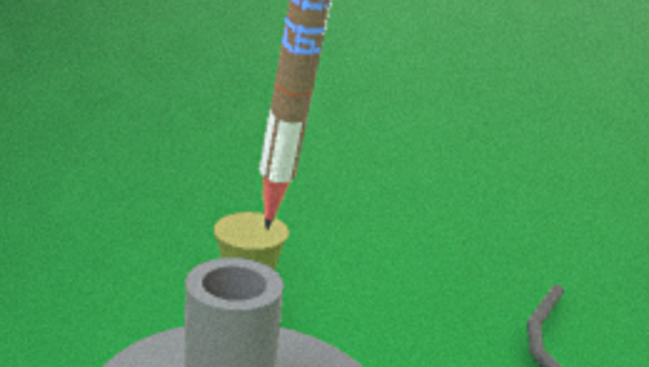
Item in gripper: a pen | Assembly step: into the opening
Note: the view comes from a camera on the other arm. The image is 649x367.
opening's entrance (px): (234, 283)
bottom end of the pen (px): (267, 230)
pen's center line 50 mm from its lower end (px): (302, 41)
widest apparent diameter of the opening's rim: 65 px
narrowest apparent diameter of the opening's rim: 34 px
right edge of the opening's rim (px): (267, 285)
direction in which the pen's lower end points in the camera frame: [-0.12, 0.59, 0.80]
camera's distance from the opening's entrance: 24.3 cm
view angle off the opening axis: 58°
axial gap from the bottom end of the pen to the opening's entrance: 11 mm
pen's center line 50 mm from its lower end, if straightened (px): (281, 16)
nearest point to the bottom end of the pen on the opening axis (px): (236, 240)
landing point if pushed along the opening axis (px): (264, 272)
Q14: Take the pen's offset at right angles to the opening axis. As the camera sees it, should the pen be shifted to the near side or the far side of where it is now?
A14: the near side
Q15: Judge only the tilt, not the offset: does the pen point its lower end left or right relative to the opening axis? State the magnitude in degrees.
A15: left, 5°
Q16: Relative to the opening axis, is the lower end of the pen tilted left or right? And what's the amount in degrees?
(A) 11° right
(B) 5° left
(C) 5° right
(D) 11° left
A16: B
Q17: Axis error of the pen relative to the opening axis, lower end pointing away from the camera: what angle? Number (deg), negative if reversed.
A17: 13
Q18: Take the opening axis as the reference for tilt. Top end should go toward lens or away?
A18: away
